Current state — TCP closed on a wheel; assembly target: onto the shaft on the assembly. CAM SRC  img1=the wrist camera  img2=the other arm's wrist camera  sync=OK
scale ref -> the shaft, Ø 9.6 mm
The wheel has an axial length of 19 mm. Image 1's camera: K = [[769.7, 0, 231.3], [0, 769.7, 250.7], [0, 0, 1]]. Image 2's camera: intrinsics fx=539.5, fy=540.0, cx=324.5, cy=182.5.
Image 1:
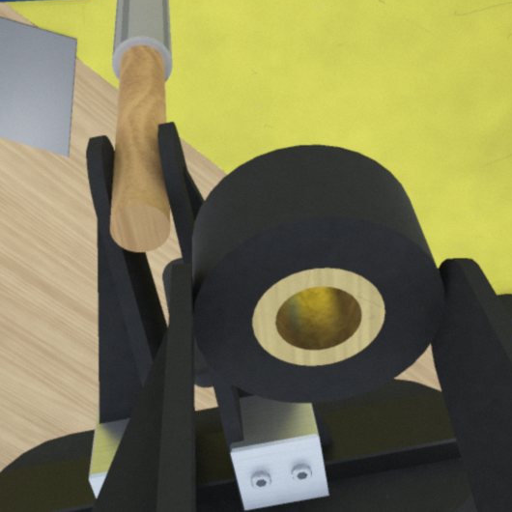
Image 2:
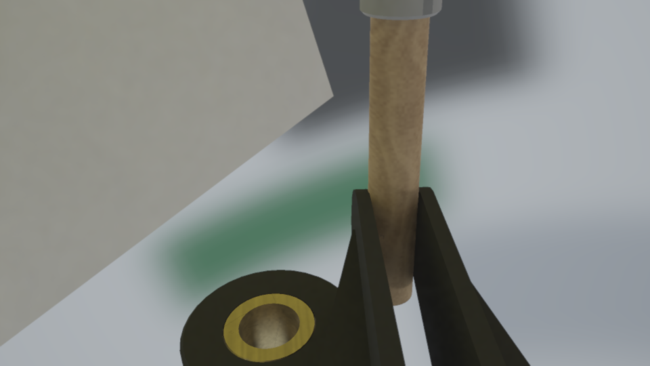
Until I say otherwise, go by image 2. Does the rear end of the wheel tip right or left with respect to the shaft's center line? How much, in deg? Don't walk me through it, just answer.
2° right
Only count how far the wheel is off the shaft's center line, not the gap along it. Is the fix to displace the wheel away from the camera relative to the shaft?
Yes
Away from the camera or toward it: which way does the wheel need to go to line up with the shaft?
away
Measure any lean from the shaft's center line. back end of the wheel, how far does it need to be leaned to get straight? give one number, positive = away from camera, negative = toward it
-2°
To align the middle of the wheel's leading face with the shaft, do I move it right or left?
Right
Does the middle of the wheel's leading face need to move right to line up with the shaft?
Yes
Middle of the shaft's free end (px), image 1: [140, 229]
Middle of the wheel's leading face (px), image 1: [303, 238]
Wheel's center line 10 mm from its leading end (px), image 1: [310, 278]
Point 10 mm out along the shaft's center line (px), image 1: [139, 270]
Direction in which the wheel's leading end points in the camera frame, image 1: [-0.04, -0.61, 0.79]
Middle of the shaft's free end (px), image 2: [389, 290]
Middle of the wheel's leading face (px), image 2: [269, 324]
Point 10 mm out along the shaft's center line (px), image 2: [388, 326]
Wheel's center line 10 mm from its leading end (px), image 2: [274, 359]
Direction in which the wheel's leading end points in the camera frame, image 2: [-0.06, -0.86, -0.51]
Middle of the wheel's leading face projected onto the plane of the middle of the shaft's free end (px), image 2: [268, 319]
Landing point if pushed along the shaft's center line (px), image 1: [301, 232]
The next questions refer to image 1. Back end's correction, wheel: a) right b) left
a
